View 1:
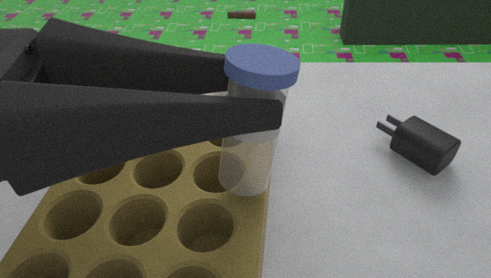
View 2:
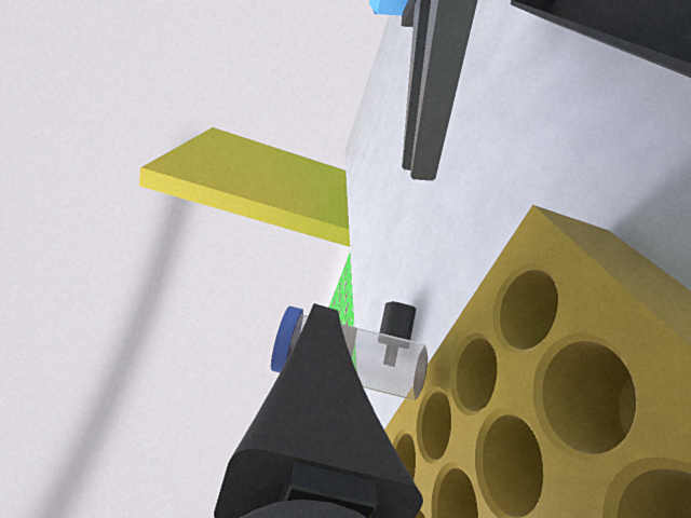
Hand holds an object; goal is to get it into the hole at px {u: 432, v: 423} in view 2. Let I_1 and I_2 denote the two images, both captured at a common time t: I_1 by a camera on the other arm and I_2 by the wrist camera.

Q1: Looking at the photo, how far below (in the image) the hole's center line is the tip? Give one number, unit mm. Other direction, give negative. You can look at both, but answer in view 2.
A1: -22.8
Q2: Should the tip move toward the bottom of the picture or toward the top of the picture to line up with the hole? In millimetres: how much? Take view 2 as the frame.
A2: down, 22.8 mm
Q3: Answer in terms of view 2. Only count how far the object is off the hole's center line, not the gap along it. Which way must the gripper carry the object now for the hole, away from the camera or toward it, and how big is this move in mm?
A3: Toward the camera, 1.9 mm.
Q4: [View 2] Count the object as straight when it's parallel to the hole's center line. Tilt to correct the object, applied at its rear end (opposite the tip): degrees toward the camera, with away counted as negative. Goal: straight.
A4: 12°
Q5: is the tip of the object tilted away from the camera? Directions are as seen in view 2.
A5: no
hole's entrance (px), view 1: (217, 171)
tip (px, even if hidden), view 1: (243, 179)
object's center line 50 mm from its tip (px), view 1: (255, 104)
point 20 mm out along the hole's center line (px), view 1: (214, 148)
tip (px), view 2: (420, 372)
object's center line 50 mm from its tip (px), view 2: (326, 348)
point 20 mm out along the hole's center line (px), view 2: (395, 415)
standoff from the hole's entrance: 9.3 mm
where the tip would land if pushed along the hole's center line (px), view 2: (436, 376)
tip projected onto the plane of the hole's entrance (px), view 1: (244, 190)
